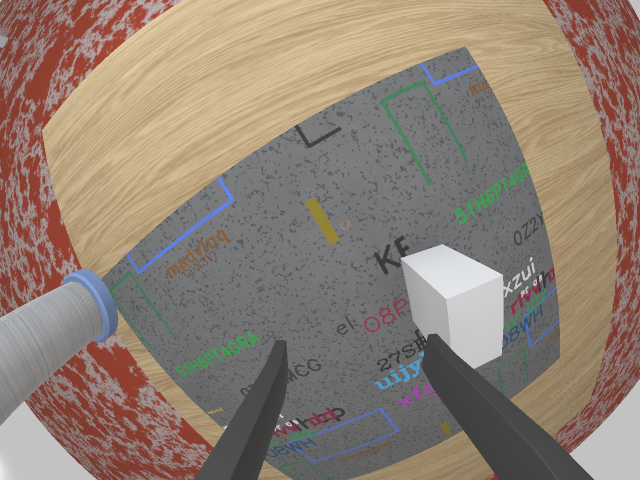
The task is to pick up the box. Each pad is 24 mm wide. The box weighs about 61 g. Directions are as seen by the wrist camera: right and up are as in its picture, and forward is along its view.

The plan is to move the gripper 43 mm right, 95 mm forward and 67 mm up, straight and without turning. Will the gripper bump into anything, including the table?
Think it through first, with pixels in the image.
Path of the gripper's tip: [358, 357] to [392, 236]
Height above the table: 95 mm to -11 mm
After 21 mm, a finger hits the box at [448, 315].
Answer: Yes
